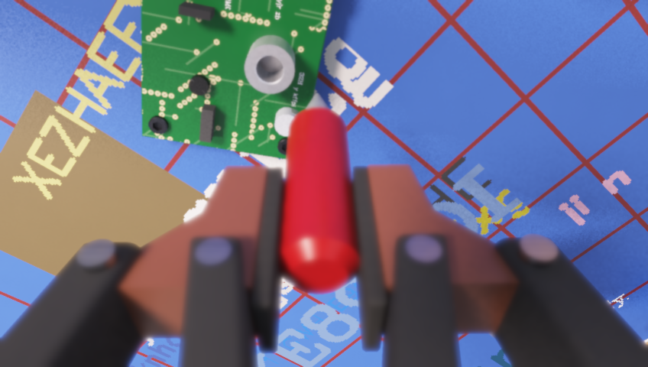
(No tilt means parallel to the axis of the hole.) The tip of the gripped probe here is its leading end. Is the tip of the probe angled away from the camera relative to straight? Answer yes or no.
no

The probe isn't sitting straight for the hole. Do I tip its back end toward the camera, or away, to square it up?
Toward

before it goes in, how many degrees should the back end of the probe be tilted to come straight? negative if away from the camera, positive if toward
+9°

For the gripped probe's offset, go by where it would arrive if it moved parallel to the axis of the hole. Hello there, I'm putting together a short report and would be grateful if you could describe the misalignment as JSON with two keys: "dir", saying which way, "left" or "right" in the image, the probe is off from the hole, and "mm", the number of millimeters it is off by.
{"dir": "right", "mm": 12}

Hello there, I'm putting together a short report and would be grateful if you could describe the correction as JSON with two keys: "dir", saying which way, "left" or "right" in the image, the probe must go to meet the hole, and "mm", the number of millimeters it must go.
{"dir": "left", "mm": 12}

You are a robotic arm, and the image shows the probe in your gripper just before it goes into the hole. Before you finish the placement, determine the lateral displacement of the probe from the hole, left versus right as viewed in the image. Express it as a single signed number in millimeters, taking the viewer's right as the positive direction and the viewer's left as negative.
+12 mm
